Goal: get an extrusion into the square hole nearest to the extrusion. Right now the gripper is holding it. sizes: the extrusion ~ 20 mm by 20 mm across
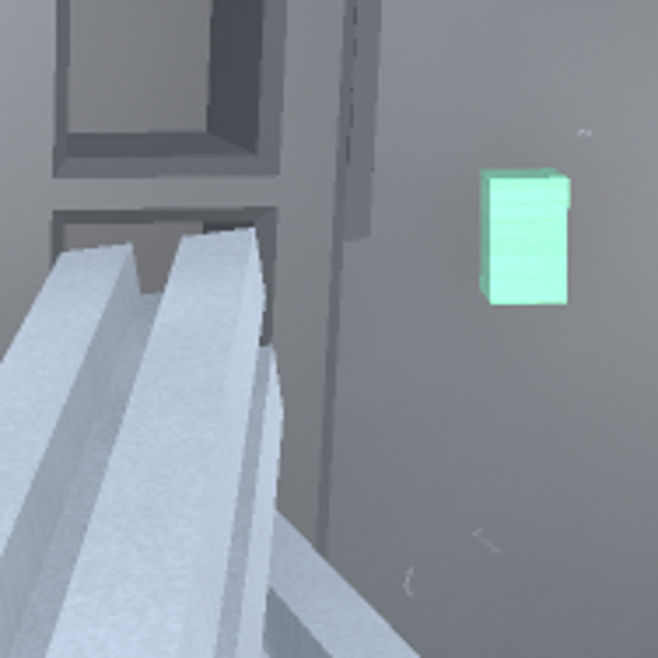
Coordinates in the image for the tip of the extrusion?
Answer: (172, 332)
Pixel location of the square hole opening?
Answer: (162, 322)
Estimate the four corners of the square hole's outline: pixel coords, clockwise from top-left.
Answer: (69, 228), (260, 224), (251, 412), (64, 419)
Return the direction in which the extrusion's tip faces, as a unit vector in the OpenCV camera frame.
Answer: [0.21, -0.25, 0.95]
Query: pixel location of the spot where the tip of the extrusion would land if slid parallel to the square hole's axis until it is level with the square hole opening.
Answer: (162, 323)
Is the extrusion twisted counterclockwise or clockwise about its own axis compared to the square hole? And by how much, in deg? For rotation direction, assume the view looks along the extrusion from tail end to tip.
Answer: Counterclockwise, 11.5 degrees
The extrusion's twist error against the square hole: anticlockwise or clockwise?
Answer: The twist error is anticlockwise.
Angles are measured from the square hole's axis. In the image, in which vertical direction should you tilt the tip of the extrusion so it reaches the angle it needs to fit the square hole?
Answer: Down
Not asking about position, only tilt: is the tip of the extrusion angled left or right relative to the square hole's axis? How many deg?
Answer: Right, 21.1 degrees
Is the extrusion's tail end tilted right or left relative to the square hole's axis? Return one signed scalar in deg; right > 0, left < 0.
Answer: -21.1
